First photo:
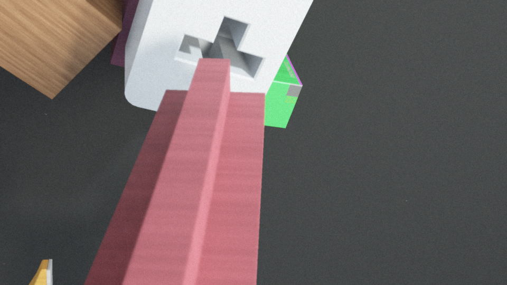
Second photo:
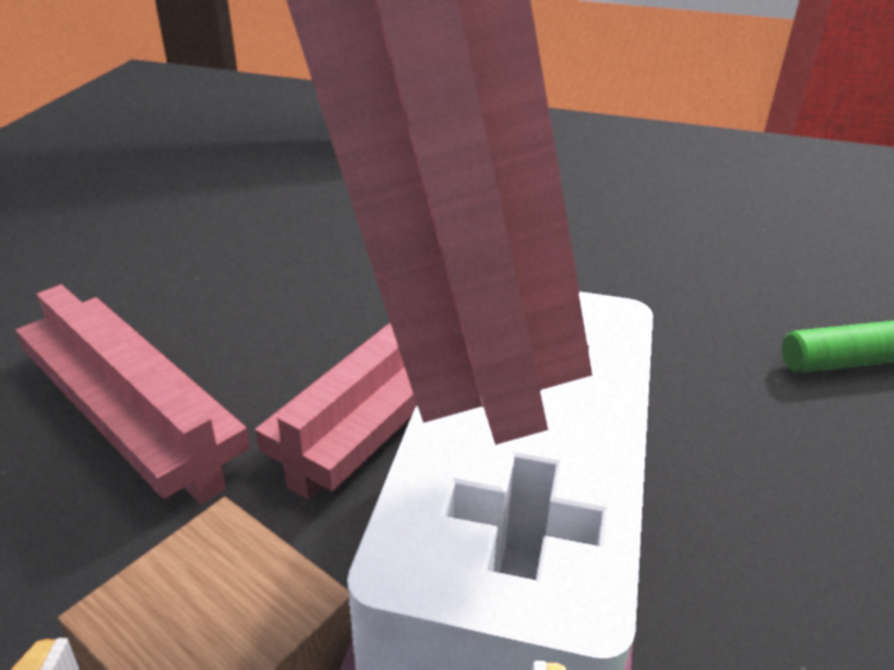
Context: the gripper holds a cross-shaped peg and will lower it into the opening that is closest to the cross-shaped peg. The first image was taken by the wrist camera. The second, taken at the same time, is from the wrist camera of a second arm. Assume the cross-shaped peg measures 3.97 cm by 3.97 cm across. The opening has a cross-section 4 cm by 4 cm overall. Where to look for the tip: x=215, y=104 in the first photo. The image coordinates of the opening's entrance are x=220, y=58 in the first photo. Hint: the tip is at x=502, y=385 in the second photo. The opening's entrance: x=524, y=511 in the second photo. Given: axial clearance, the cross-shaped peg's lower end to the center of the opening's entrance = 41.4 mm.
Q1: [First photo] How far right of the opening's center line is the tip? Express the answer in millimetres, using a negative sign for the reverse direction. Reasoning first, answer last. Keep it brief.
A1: Tip at x=215, y=104, opening at x=220, y=58
Gap along the axis ≈ 41.4 mm
Pushed straight in, it lands at x=204, y=54
Its miss has a component of 15.1 px left
Scale that way ≈ 2.13 px/mm
Offset = 15.1 / 2.13 = 7.1 mm
Final answer: -7.1
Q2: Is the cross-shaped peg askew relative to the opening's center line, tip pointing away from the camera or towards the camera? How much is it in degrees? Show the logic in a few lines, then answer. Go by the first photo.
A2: Tip at x=215, y=104
50 mm back along its center line: x=199, y=178
If it were straight, that would be at x=236, y=188
The difference has a component of 16.3 px towards the camera
At about 2.23 px/mm, that's 16.3 / 2.23 = 7.3 mm
Its rear end leans asin(7.3 / 50) = 8° that way, so its tip points away from the camera
Final answer: away, 8°
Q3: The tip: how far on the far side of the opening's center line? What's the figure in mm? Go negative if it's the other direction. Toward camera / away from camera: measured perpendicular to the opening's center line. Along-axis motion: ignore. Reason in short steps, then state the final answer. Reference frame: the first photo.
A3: The first photo: tip at x=215, y=104, opening at x=220, y=58
The second photo: tip at x=502, y=385, opening at x=524, y=511
Let g be the gap along the axis, d the offset away from the first photo's camera, and s the offset to the right in the first photo
s ≈ -7.1 mm
In the first photo it looks 17.0 mm out along the axis: 0.5 g + 0.87 d + 0.03 s = 17.0
In the second photo it looks 27.5 mm out along the axis: 0.66 g - 0.65 d + 0.37 s = 27.5
Solving: g = 41.6 mm, d = -4.1 mm
Final answer: -4.1
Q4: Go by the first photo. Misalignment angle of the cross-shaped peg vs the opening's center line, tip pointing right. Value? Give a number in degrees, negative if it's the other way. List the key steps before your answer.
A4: Tip at x=215, y=104
50 mm back along its center line: x=199, y=178
If it were straight, that would be at x=236, y=188
The difference has a component of 32.2 px left
At about 3.08 px/mm, that's 32.2 / 3.08 = 10.5 mm
Its rear end leans asin(10.5 / 50) = 12° that way, so its tip points right
Final answer: 12
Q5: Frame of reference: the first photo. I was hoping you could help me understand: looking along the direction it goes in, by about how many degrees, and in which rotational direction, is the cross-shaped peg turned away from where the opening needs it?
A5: 22° counterclockwise
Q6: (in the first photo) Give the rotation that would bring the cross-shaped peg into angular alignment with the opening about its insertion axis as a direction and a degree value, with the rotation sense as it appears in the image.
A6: clockwise 22 deg
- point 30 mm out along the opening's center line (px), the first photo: x=230, y=92
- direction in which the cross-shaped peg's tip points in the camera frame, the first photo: [0.04, -0.54, 0.84]
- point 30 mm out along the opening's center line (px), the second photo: x=534, y=426
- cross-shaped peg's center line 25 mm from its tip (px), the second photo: x=480, y=293
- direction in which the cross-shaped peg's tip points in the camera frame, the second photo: [0.23, 0.82, 0.53]
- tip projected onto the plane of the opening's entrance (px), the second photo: x=493, y=506
